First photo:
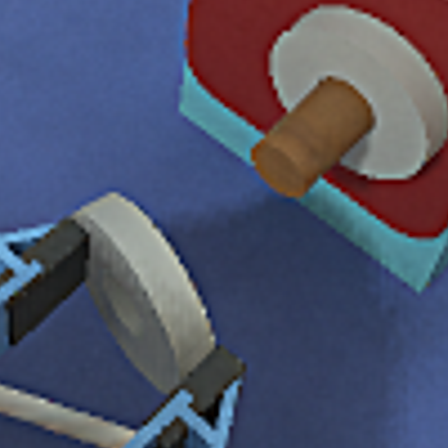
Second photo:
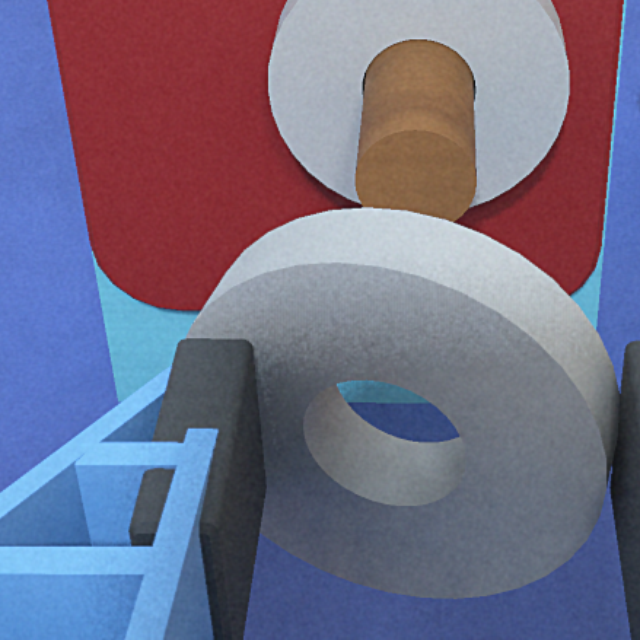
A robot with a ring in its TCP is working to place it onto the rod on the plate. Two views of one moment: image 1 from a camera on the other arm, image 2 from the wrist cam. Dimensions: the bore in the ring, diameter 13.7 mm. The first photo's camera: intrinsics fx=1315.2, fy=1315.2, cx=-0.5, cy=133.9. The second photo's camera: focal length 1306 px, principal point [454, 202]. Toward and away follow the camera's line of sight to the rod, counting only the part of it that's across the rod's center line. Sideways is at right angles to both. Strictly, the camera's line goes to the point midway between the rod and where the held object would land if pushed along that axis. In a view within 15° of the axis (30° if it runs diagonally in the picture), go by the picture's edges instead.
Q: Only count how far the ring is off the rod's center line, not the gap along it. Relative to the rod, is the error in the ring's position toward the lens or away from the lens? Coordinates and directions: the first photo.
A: Toward the lens

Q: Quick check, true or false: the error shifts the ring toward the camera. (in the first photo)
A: True

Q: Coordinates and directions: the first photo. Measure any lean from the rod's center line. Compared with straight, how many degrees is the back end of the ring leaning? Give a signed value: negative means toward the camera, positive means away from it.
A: +5°

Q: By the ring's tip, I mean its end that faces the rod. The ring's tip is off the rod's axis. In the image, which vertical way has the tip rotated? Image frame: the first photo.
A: Down

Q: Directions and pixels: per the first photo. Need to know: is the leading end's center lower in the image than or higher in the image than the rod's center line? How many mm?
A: 0 mm
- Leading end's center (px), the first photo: [158, 283]
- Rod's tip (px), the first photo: [277, 170]
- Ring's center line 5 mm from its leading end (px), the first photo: [134, 297]
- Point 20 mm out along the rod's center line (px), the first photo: [207, 238]
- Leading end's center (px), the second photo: [409, 383]
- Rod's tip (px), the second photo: [415, 182]
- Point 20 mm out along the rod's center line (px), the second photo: [411, 297]
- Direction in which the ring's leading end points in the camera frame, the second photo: [0.25, -0.55, 0.80]
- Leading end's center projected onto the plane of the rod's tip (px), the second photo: [416, 171]
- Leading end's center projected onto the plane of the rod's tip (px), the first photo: [279, 167]

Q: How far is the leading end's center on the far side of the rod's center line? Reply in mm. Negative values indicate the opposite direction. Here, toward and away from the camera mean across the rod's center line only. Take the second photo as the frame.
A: -1
